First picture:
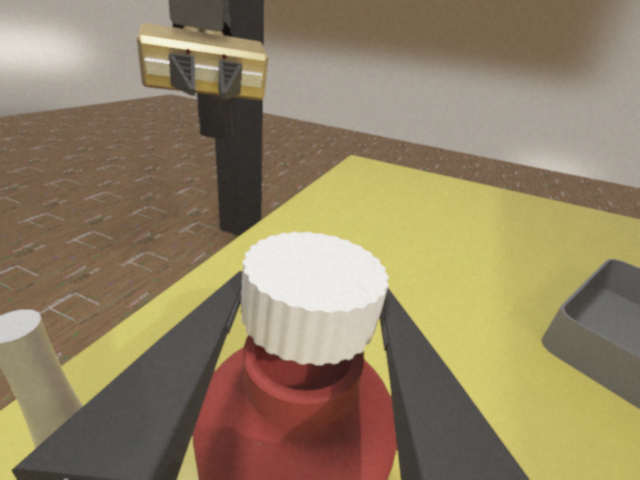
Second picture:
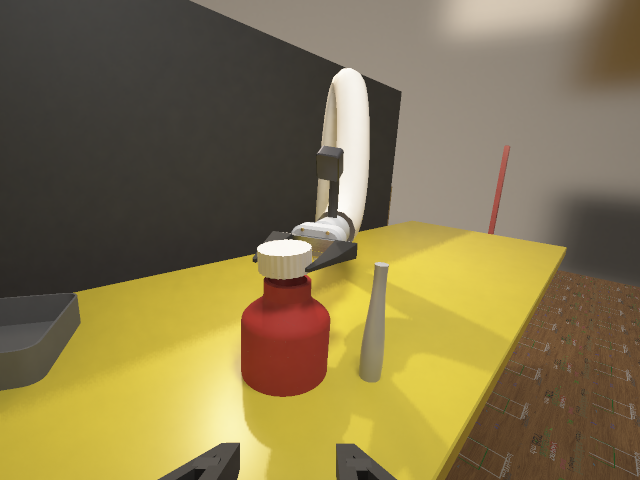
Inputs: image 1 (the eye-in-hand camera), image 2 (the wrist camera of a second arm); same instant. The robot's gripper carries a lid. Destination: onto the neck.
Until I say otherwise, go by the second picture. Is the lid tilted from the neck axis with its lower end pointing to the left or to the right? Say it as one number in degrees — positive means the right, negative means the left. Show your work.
Lower end at (285, 268)
20 mm back along its center line: (284, 250)
If it were straight, that would be at (286, 250)
The difference has a component of 1.3 px to the left
At about 0.98 px/mm, that's 1.3 / 0.98 = 1.3 mm
Its upper end leans asin(1.3 / 20) = 4° that way, so its lower end points to the right
Answer: 4
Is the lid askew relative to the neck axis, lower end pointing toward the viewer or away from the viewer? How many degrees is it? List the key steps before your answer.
If it were straight, the lid would be seen about 71° from end-on
It's seen about 69° from end-on
Its upper end leans 71 - 69 = 2° toward the viewer, so its lower end points away from the viewer
Answer: away, 2°
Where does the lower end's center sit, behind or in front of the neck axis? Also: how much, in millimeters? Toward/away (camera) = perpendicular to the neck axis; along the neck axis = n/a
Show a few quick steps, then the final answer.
The second picture: lower end at (285, 268), neck at (287, 278)
The first picture: lower end at (309, 312), neck at (304, 346)
Let g be the gap along the axis, d the offset away from the second picture's camera, and s the offset to the right in the second picture
s ≈ -3.0 mm
In the second picture it looks 10.5 mm out along the axis: 0.93 g + 0.36 d = 10.5
In the first picture it looks 13.7 mm out along the axis: 0.67 g - 0.67 d - 0.32 s = 13.7
Solving: g = 13.4 mm, d = -5.6 mm
Answer: in front, 5.6 mm
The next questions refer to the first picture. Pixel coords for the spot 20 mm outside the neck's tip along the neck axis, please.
(308, 311)
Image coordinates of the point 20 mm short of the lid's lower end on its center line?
(315, 272)
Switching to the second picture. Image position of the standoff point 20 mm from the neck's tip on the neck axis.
(288, 261)
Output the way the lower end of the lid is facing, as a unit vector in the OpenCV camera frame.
[0.01, 0.96, 0.28]
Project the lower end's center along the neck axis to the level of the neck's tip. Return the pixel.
(285, 280)
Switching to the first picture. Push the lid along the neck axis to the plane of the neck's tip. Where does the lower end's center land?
(306, 335)
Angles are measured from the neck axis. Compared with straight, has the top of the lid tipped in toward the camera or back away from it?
It has tipped 4 degrees back away from the camera.
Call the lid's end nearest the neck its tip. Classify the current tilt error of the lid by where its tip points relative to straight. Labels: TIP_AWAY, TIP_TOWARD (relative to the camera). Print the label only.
TIP_TOWARD
